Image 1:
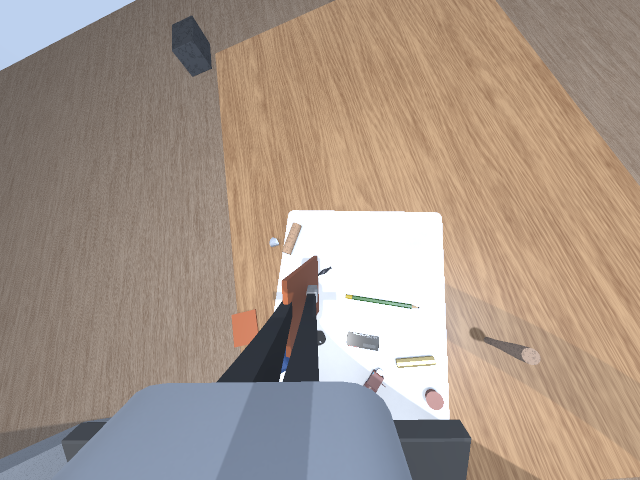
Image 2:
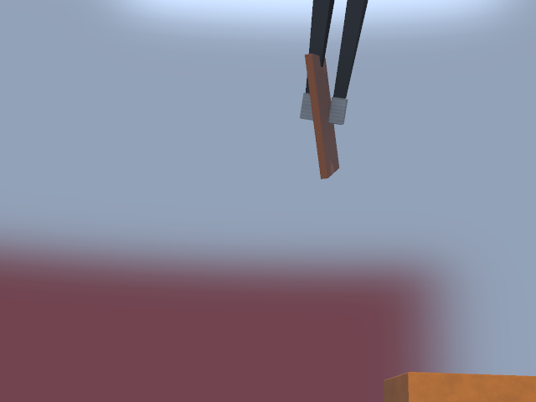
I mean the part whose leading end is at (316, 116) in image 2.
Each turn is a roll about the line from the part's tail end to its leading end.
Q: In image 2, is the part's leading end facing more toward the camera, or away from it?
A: Toward
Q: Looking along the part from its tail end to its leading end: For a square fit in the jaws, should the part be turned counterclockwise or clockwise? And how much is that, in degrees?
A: Counterclockwise, 16°
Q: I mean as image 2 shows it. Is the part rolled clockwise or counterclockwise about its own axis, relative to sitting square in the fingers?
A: Counterclockwise
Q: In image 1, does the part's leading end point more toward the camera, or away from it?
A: Away
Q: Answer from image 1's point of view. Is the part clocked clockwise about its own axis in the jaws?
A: Yes
